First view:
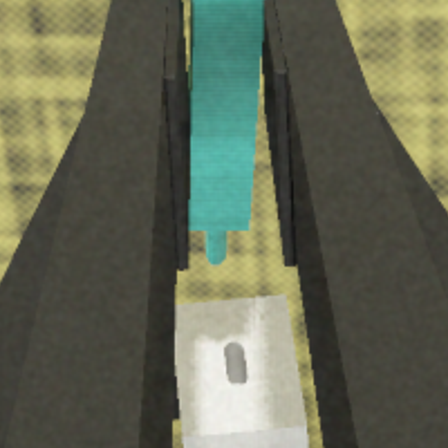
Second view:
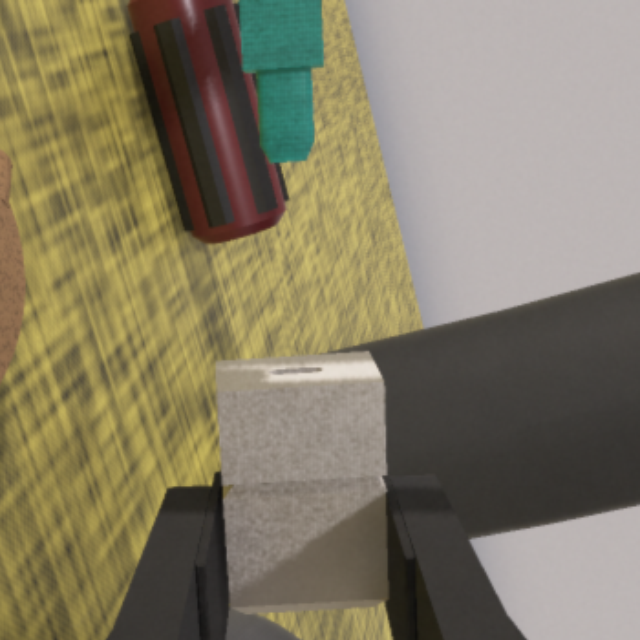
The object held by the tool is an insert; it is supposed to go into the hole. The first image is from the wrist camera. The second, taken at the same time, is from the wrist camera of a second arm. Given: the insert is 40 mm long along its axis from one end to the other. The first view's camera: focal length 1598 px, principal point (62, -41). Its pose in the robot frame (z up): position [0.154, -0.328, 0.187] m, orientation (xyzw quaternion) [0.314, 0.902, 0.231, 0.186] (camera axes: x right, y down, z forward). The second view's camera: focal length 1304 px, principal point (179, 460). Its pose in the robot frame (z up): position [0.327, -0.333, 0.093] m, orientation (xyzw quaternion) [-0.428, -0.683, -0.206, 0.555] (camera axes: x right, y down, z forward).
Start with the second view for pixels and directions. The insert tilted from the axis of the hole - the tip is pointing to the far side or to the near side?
near side
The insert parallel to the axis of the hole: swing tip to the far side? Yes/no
yes
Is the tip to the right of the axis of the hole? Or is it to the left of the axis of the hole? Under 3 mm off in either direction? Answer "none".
none
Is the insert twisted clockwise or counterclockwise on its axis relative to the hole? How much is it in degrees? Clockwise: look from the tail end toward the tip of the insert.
4° clockwise
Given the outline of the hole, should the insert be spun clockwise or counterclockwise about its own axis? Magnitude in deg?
4° counterclockwise
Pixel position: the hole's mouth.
(295, 370)
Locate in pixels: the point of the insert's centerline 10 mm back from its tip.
(282, 51)
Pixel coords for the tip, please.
(288, 162)
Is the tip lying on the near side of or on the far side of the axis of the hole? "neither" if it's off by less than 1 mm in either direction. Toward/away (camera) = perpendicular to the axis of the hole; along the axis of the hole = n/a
near side
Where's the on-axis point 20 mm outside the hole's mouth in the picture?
(286, 167)
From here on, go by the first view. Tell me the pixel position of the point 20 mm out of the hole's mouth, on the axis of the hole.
(228, 253)
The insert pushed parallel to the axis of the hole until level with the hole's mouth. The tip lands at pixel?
(223, 365)
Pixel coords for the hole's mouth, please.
(235, 363)
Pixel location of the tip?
(215, 251)
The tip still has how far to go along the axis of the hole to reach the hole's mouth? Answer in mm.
21 mm
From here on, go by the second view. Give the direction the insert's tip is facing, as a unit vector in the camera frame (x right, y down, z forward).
[0.07, 0.97, 0.24]
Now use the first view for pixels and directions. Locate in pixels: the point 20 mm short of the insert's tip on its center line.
(221, 117)
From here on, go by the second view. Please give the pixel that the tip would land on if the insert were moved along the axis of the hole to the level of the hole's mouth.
(297, 374)
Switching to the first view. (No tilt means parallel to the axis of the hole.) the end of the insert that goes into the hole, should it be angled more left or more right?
right
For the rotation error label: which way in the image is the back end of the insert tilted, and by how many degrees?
Right, 4°
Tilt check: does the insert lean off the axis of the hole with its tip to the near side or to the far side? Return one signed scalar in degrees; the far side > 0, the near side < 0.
0
